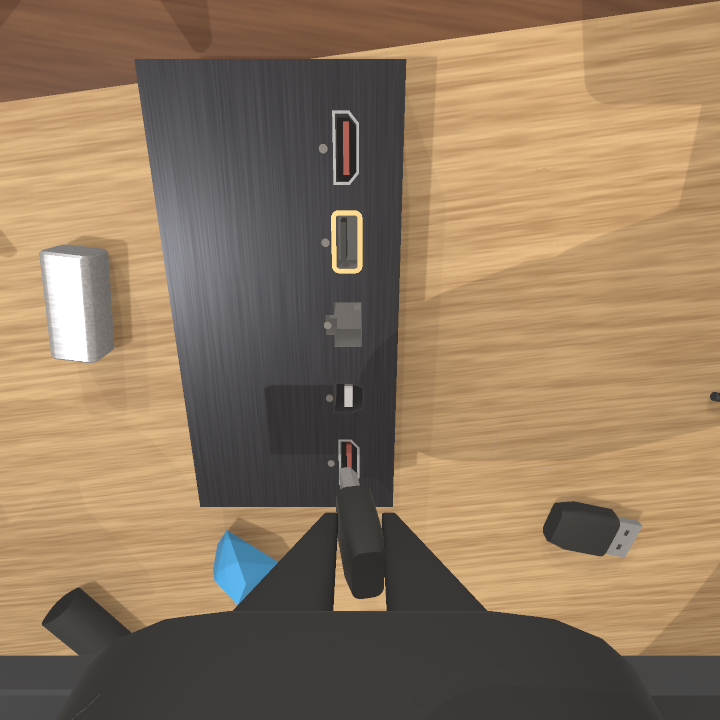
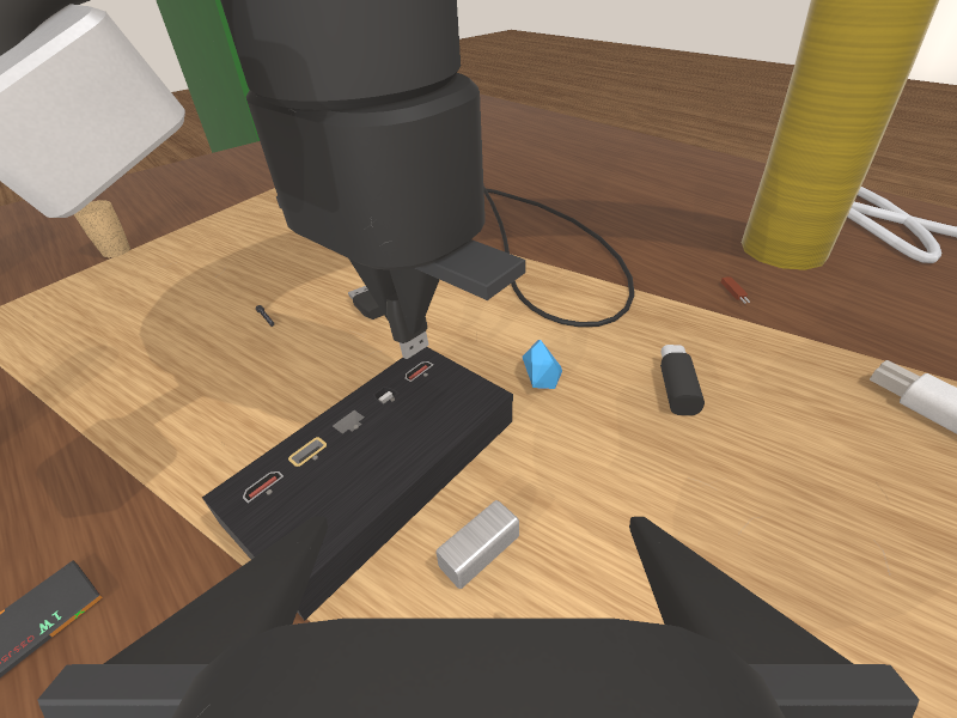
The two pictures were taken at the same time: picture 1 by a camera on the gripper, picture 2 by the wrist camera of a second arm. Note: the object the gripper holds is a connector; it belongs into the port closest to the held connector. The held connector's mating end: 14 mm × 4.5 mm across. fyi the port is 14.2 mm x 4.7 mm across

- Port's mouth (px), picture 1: (349, 462)
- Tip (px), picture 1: (348, 488)
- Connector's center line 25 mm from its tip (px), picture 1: (364, 560)
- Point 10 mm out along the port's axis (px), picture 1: (348, 483)
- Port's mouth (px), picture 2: (418, 370)
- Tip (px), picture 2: (414, 351)
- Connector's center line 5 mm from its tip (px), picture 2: (412, 341)
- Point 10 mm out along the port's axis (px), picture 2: (415, 354)
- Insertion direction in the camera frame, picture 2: [0.03, 0.76, 0.65]
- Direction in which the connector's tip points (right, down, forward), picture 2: [0.13, 0.84, 0.53]
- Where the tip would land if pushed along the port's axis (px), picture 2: (417, 370)
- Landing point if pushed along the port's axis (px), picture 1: (349, 462)
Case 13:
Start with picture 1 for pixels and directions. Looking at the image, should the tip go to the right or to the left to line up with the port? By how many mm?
0.0 mm
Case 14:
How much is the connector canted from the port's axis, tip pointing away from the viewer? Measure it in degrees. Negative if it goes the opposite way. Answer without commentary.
-2
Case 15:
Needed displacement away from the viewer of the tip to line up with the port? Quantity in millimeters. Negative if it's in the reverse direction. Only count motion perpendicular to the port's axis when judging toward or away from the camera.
0.1
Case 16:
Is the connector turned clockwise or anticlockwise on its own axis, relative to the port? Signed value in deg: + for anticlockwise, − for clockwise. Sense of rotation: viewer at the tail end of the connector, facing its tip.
0
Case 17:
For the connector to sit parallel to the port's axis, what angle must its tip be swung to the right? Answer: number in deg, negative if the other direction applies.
10
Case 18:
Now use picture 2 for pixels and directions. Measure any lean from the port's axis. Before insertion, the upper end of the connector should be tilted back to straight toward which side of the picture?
Right
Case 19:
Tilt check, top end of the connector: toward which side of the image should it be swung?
Right
